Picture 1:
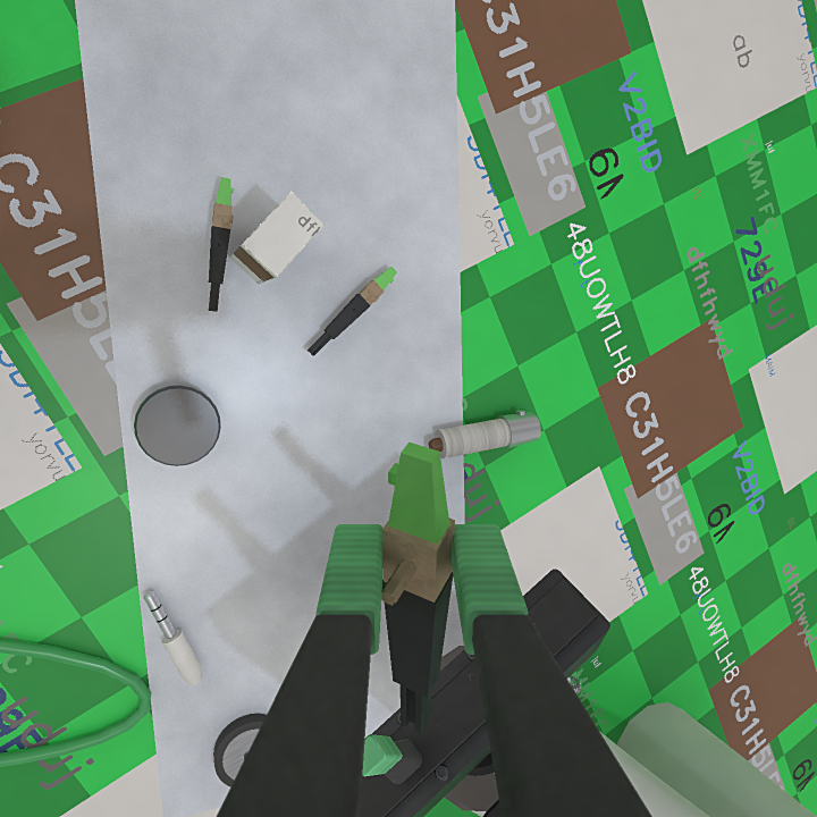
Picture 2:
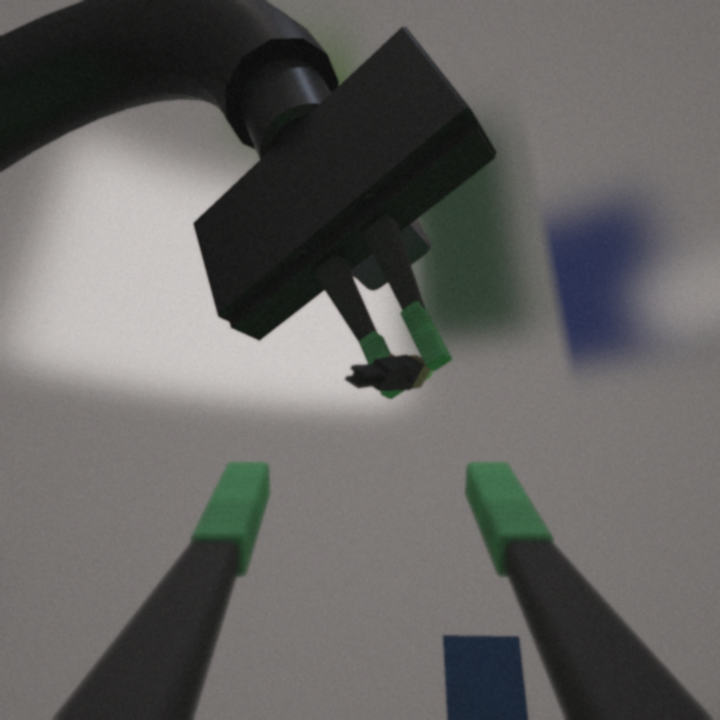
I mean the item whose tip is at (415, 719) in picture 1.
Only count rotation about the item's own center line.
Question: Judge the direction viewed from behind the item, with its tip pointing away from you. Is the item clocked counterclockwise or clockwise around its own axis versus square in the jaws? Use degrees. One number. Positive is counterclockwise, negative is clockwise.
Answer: -27.3
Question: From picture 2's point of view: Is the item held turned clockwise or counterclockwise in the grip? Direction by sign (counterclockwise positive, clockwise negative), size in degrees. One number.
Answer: 27.3
